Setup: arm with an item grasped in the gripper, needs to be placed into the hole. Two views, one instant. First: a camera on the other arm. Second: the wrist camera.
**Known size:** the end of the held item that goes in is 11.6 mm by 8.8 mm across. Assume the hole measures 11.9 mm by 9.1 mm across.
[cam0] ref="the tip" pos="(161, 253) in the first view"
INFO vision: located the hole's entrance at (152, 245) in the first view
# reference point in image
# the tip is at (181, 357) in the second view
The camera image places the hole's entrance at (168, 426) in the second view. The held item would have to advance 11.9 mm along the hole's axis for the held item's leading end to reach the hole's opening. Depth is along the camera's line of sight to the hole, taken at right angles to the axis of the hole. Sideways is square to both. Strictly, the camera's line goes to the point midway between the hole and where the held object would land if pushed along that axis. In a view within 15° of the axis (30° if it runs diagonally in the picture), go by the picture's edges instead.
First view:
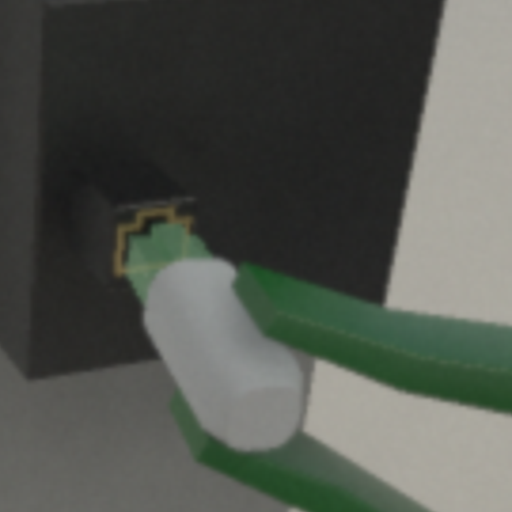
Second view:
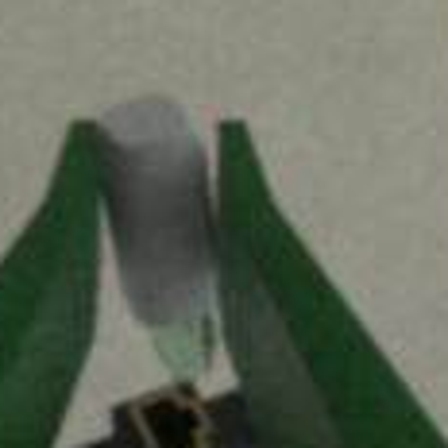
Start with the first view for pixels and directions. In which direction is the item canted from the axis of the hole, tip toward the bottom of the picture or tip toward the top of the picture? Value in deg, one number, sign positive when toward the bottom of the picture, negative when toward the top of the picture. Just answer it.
-8
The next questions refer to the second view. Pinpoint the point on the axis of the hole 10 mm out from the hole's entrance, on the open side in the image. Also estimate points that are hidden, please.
(169, 392)
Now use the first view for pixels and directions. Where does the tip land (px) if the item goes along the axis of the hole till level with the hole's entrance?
(131, 225)
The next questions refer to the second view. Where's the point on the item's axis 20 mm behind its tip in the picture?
(168, 270)
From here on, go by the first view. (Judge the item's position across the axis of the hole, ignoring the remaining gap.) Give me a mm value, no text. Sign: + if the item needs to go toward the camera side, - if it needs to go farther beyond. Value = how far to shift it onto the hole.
-6
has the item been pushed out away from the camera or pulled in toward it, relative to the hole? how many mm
pulled in toward the camera, 6 mm
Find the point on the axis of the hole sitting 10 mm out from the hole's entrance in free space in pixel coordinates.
(177, 269)
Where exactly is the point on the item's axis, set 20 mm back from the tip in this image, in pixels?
(199, 315)
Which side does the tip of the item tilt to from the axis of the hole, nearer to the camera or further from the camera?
Further
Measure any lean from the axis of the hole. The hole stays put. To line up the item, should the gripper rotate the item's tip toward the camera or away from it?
Rotate the tip 2° toward the camera.
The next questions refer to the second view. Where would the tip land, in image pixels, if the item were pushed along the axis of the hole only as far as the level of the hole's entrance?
(180, 398)
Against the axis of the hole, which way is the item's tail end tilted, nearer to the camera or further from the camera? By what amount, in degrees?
5 degrees further
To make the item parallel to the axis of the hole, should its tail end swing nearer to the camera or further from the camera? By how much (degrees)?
5 degrees nearer
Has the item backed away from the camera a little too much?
Yes
